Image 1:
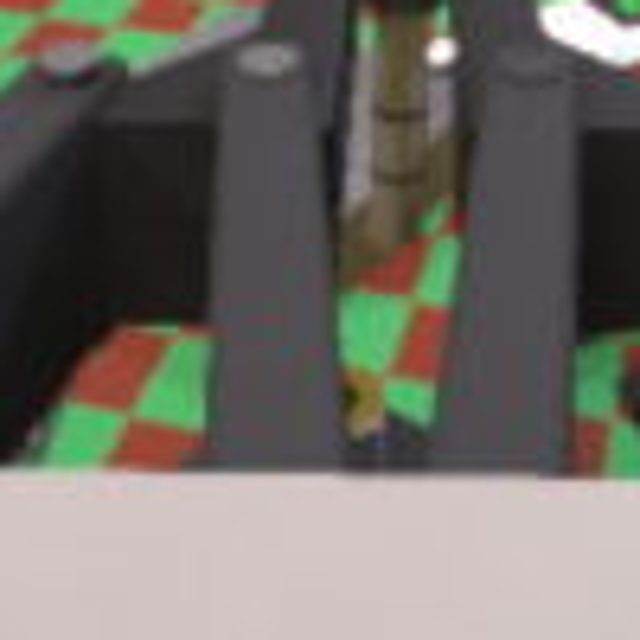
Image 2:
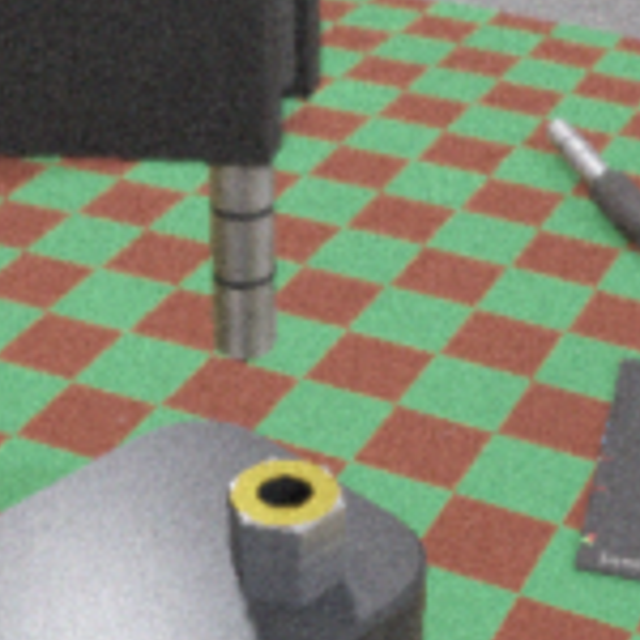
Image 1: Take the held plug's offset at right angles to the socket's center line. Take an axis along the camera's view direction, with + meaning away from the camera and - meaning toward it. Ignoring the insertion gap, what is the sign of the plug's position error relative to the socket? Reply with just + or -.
-

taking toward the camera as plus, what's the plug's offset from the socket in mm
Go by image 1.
+2.2 mm

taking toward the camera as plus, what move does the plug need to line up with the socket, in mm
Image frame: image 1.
-2.2 mm

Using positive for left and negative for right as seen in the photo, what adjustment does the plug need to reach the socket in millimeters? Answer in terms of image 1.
+7.6 mm

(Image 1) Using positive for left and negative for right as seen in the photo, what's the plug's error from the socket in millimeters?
-7.6 mm
